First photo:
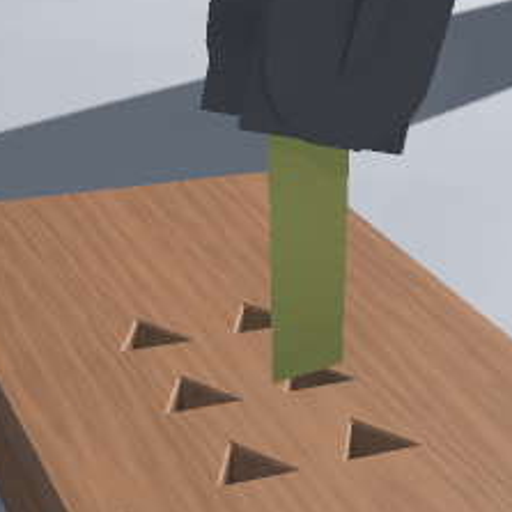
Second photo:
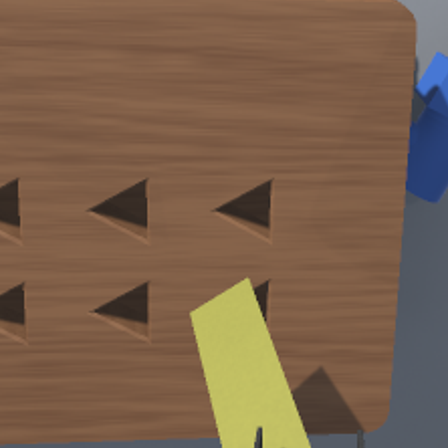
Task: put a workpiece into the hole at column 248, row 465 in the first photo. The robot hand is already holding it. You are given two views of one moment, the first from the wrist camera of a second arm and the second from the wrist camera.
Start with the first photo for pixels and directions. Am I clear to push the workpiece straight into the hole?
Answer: No. Swing the workpiece's back end 2 degrees to the right and 15 degrees away from the viewer, pivoting on its leading end. Shift the workpiece 7.0 mm to the left and 7.5 mm toward the viewer. Then slide it straight in.

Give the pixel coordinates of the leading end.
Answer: (298, 359)

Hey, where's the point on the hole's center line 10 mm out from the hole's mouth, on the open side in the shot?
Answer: (249, 407)

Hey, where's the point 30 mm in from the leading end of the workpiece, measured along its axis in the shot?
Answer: (299, 193)

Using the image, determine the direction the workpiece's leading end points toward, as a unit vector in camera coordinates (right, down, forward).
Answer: [-0.02, 0.70, 0.71]

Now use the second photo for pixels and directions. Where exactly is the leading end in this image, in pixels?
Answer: (228, 307)

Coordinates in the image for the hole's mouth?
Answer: (250, 310)

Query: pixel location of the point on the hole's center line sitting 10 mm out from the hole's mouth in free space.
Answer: (250, 341)

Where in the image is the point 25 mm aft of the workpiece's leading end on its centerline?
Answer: (264, 422)

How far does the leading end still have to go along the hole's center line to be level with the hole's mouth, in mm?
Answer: 14.1 mm

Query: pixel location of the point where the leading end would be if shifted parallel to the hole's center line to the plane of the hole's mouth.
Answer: (229, 266)

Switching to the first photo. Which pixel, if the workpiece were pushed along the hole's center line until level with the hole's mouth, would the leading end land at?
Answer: (295, 441)

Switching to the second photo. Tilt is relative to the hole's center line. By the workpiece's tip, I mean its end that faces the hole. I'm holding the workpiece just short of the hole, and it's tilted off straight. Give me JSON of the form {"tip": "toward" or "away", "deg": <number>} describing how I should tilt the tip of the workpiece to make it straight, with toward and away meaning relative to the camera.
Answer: {"tip": "away", "deg": 8}
